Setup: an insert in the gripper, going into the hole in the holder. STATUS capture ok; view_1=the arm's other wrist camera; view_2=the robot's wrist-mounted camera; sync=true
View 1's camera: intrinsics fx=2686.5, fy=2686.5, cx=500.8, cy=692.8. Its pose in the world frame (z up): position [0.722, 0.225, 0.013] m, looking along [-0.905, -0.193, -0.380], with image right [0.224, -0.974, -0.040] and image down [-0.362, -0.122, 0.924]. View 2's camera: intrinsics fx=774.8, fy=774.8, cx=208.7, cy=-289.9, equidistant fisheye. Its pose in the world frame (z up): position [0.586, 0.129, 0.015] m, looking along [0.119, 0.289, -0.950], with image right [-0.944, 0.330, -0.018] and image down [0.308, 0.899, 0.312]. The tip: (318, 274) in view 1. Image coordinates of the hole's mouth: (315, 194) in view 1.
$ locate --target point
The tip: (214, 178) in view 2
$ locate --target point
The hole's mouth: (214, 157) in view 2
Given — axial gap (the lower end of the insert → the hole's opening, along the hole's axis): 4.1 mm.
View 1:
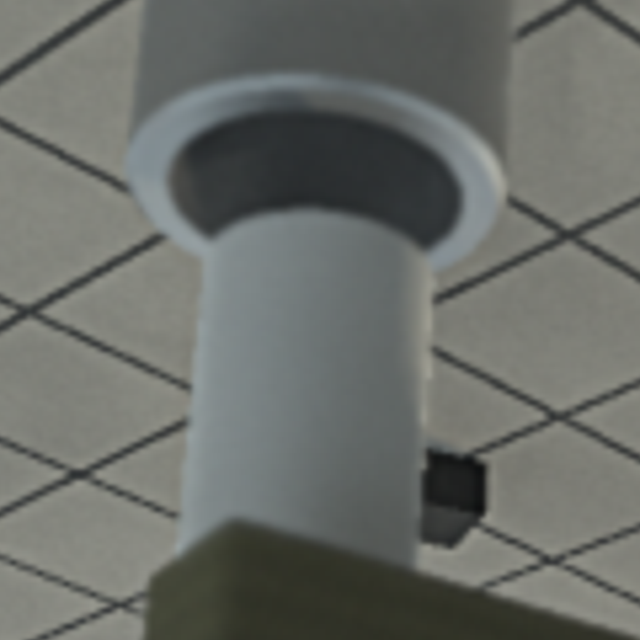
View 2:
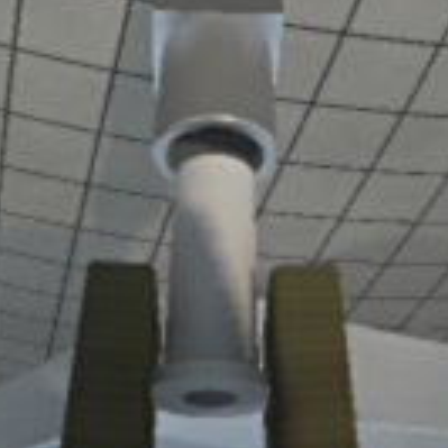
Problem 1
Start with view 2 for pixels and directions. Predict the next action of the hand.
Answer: It's lined up and straight, so guide it straight in.
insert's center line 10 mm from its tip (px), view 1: (304, 467)
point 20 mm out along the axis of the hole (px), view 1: (285, 585)
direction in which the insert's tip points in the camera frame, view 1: [0.04, -0.92, 0.38]
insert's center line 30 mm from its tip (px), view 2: (210, 373)
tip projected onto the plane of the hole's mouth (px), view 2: (214, 155)
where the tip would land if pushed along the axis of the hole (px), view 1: (324, 198)
